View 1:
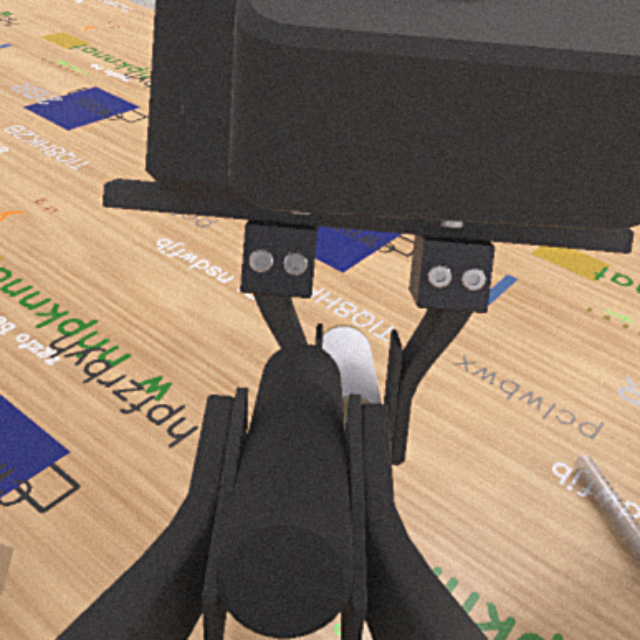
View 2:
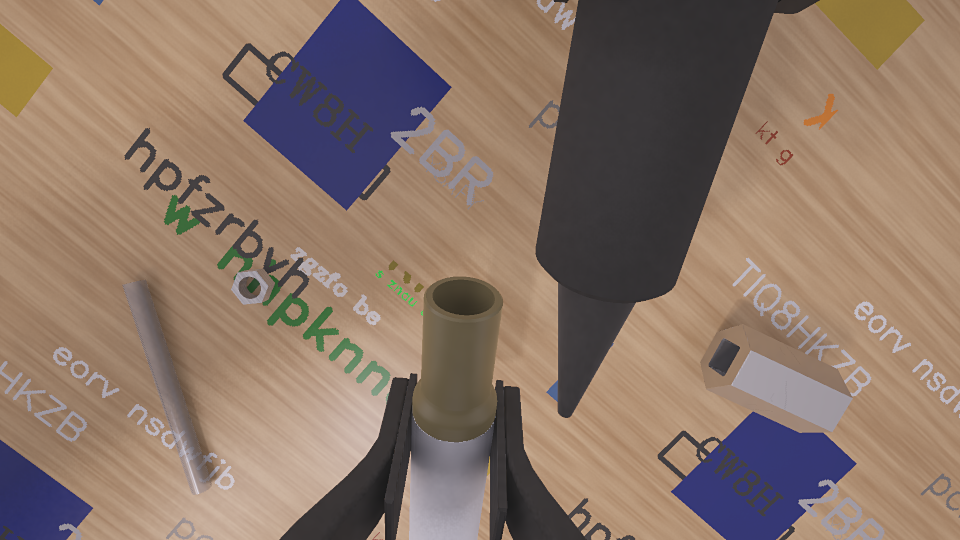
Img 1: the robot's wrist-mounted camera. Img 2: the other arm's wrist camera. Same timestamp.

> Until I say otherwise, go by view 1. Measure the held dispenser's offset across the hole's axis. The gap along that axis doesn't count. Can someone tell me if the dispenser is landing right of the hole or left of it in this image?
It's landing left of it.
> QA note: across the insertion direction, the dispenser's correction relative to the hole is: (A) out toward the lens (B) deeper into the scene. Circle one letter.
B
